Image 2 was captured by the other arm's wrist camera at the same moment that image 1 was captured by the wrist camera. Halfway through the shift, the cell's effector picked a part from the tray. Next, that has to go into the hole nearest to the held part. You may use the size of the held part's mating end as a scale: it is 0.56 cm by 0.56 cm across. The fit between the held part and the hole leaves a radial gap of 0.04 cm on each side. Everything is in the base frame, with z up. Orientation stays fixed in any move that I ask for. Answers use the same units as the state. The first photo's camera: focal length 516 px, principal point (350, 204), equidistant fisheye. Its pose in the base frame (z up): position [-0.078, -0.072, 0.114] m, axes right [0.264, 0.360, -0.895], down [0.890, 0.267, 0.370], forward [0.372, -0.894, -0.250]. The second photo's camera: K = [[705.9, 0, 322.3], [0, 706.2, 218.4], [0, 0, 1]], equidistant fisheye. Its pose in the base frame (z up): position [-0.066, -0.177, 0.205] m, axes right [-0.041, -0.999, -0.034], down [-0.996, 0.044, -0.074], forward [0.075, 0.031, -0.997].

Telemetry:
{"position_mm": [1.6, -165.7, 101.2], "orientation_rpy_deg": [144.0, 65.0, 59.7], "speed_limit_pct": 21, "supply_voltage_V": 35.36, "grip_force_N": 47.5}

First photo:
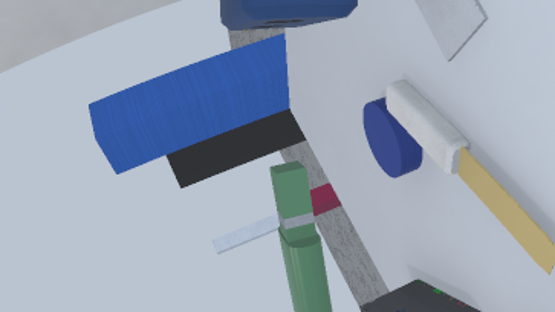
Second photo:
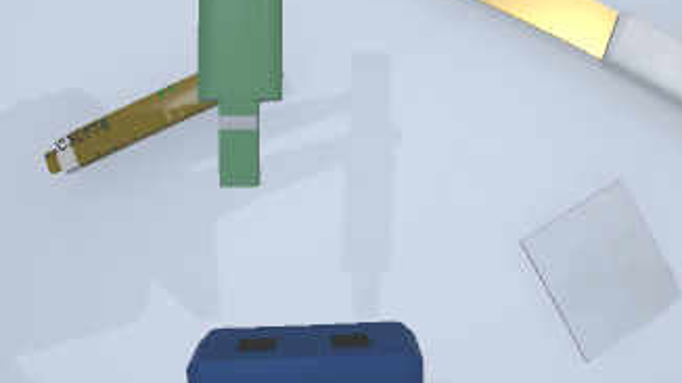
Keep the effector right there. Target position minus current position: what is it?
[0.0, 0.0, 0.0]

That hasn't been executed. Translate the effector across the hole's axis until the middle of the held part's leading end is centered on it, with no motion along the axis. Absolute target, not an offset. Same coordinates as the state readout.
[1.9, -166.5, 100.2]
